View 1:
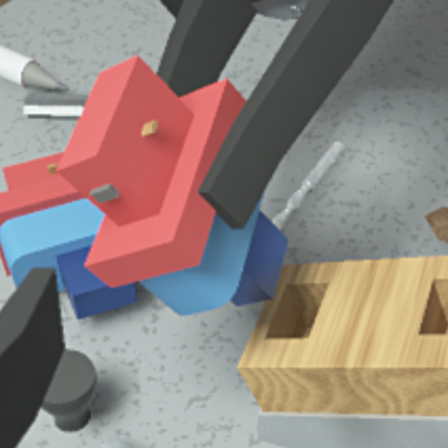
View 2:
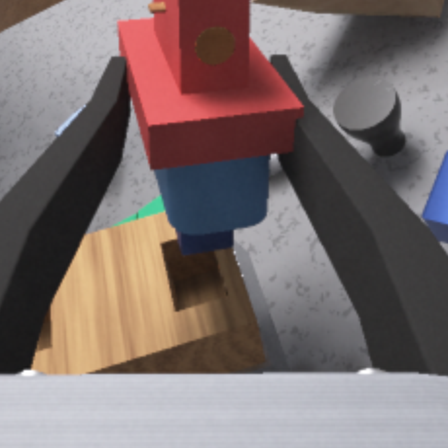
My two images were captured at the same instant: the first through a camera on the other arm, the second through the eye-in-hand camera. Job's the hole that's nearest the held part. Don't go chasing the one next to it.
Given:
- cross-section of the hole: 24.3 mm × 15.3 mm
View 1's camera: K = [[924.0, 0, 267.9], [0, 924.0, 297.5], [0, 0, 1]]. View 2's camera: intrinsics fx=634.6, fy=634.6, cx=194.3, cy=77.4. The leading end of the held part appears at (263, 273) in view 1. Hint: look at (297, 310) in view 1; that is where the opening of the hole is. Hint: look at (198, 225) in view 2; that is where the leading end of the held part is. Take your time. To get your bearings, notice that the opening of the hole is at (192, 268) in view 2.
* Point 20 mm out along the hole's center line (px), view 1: (275, 265)
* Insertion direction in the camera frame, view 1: [0.35, 0.70, 0.62]
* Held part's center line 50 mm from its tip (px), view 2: (196, 60)
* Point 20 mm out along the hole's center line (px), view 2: (179, 225)
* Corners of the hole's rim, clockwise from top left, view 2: (160, 243), (208, 229), (228, 296), (175, 312)
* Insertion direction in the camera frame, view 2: [0.18, 0.77, 0.61]
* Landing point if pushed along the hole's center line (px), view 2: (208, 262)
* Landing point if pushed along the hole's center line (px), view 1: (282, 311)
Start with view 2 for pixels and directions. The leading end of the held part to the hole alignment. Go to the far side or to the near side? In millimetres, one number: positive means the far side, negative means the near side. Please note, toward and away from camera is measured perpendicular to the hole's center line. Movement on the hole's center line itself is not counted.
-0.4
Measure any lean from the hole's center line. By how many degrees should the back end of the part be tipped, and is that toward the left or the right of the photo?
11.8°, toward the left.
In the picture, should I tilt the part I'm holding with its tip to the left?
No
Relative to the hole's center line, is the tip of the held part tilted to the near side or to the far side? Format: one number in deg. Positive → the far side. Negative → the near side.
-9.9
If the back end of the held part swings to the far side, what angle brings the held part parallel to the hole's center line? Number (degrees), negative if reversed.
-9.9
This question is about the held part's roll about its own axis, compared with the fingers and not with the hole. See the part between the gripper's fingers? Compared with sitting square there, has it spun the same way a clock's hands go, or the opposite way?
It has spun the opposite way to a clock's hands, by 12.4°.
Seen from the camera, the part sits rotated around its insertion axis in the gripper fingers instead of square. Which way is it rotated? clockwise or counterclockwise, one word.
counterclockwise
